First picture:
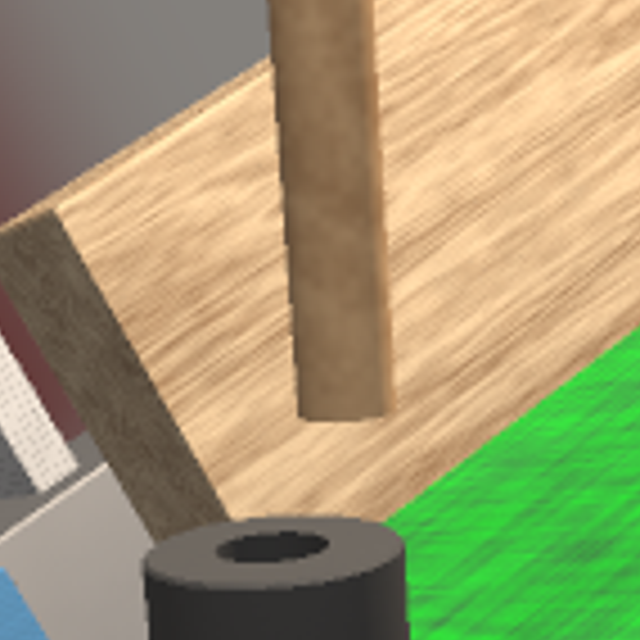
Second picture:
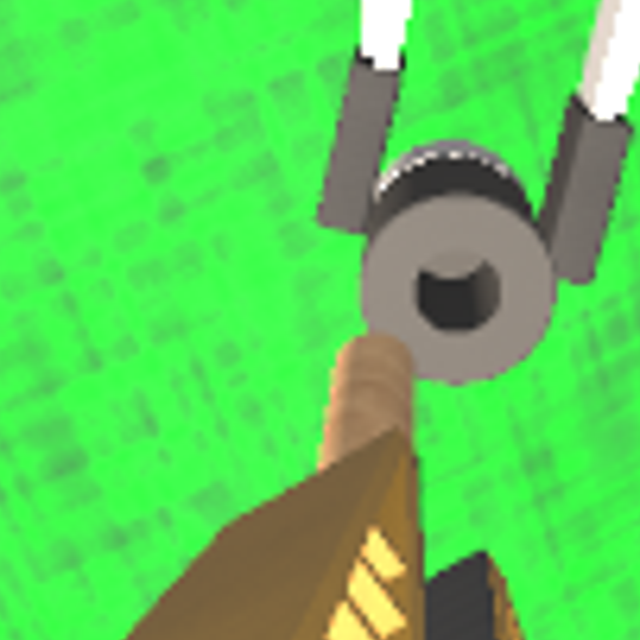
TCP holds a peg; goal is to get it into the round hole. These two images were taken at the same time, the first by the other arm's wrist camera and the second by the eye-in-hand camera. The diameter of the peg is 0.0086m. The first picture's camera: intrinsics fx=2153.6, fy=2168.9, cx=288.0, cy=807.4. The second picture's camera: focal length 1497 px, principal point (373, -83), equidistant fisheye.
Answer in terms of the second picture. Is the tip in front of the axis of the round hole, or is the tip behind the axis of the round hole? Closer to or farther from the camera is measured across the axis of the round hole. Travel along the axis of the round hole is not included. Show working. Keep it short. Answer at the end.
The second picture: tip at (374, 369), round hole at (458, 292)
The first picture: tip at (347, 412), round hole at (272, 547)
Let g be the gap along the axis, d the offset away from the second picture's camera, and s the offset to the right in the second picture
s ≈ -9.2 mm
In the second picture it looks 7.2 mm out along the axis: 0.26 g + 0.96 d + 0.1 s = 7.2
In the first picture it looks 10.9 mm out along the axis: 0.97 g + 0.25 d - 0.06 s = 10.9
Solving: g = 9.1 mm, d = 6.0 mm
Answer: Behind
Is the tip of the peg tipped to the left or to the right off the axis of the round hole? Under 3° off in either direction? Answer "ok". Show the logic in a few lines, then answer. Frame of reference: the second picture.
Tip at (374, 369)
20 mm back along its center line: (369, 434)
If it were straight, that would be at (369, 434)
The difference has a component of 0.0 px to the left
At about 10.75 px/mm, that's 0.0 / 10.75 = 0.0 mm
Its back end leans asin(0.0 / 20) = 0° that way
Answer: ok
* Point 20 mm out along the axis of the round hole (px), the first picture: (253, 306)
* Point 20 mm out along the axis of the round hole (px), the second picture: (464, 343)
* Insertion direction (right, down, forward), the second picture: [0.02, -0.01, 1.00]
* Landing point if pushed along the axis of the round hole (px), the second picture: (376, 345)
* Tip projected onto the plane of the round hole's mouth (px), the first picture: (354, 516)
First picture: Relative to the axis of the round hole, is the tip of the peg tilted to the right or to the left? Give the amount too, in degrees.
0°
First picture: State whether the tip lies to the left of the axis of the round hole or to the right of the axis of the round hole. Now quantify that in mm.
7.2 mm right
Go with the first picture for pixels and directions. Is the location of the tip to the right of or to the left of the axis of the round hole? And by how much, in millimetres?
7.2 mm right
